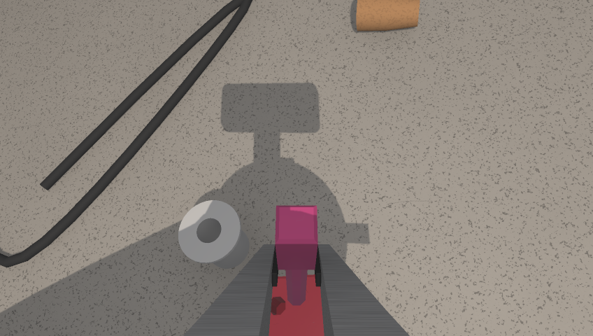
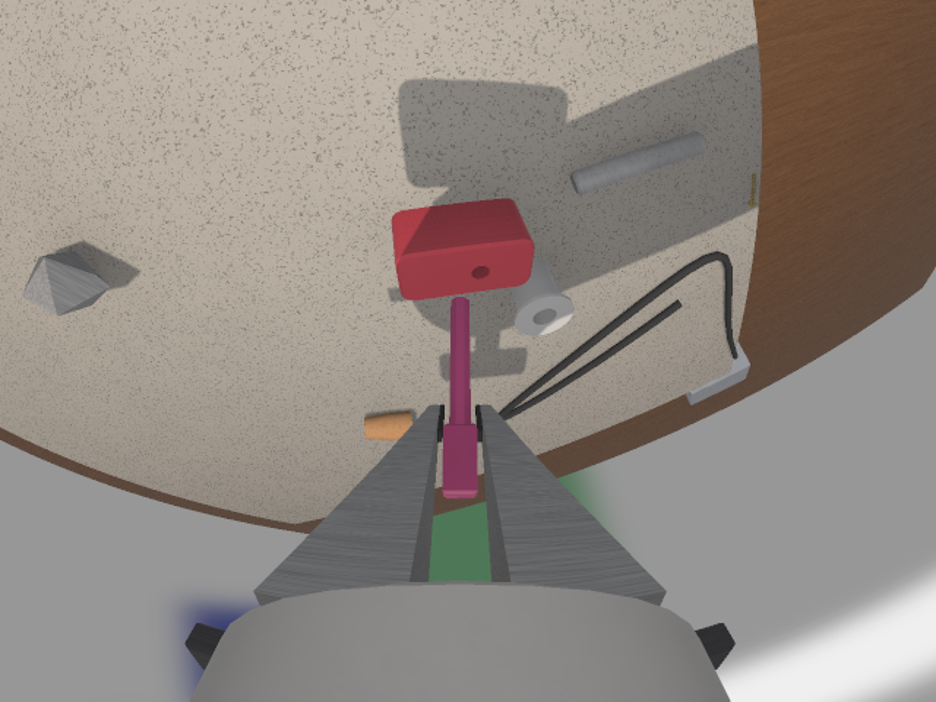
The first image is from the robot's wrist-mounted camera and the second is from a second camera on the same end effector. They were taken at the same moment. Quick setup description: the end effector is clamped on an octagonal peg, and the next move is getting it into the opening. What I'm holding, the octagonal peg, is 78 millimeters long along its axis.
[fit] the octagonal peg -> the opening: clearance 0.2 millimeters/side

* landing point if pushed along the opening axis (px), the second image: (454, 278)
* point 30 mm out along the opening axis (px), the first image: (260, 294)
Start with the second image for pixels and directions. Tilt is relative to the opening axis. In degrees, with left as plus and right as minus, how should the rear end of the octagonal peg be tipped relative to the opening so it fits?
-11°
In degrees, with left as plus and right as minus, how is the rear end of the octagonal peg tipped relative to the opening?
+11°
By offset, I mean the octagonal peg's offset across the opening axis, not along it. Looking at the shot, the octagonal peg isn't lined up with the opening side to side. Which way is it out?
Left
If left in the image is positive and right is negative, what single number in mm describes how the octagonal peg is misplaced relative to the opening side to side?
+11.4 mm
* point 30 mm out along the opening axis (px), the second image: (496, 327)
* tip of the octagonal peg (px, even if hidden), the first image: (296, 296)
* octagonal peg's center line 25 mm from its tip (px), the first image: (296, 279)
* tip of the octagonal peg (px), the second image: (460, 301)
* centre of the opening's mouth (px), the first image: (276, 305)
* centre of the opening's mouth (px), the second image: (480, 272)
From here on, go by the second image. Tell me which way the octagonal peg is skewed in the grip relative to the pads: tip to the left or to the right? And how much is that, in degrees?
0°
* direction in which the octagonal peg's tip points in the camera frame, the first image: [0.00, 0.51, 0.86]
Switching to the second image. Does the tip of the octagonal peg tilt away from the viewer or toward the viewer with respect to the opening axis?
toward
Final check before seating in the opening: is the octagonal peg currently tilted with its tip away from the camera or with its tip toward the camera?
It is tilted with its tip 3° toward the camera.
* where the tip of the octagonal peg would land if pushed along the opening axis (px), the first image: (301, 301)
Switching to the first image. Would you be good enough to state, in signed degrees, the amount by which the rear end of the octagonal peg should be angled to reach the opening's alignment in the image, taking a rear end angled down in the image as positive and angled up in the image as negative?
+5°
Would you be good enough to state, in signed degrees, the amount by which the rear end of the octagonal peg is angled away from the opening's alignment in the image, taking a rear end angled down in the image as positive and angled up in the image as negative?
-5°
